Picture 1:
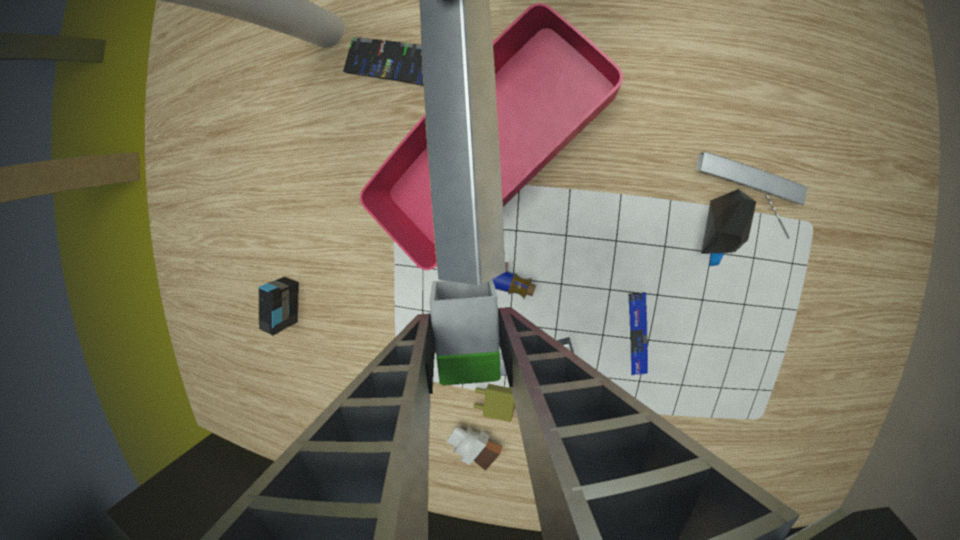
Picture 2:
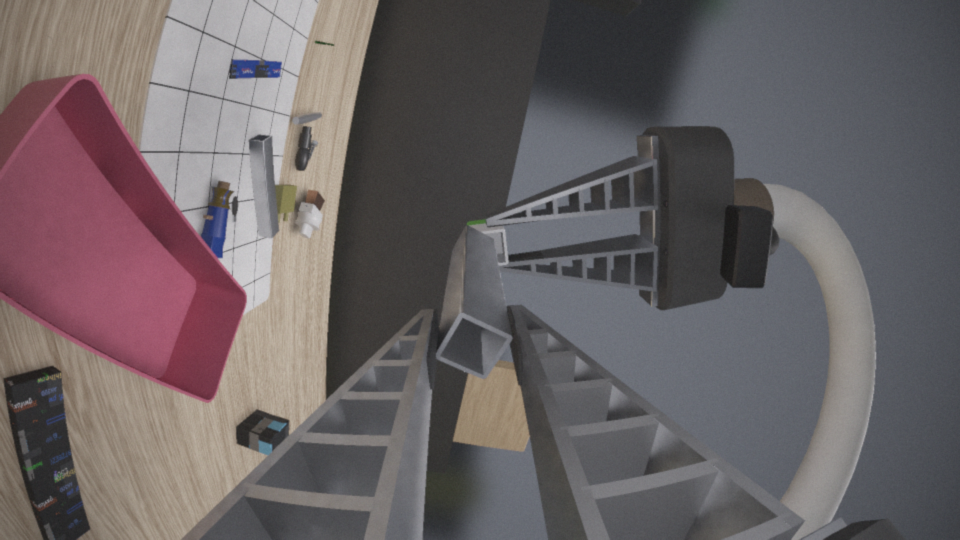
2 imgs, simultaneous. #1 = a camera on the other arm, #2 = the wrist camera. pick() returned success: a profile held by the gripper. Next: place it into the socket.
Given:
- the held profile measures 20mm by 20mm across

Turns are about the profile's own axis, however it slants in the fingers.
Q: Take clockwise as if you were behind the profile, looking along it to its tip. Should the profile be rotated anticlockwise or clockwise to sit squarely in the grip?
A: anticlockwise
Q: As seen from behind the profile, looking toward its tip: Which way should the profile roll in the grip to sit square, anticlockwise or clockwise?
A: anticlockwise
